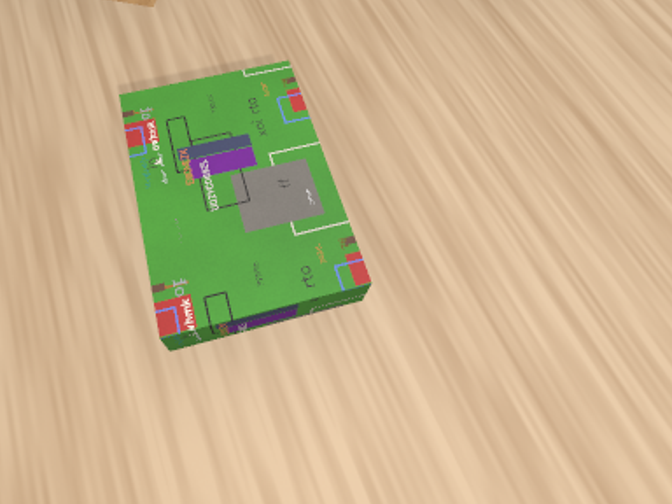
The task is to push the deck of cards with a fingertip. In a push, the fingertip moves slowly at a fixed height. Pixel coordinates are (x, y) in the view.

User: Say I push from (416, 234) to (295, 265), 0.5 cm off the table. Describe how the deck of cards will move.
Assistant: It slides, and turns clockwise by about 25° (seen from above).
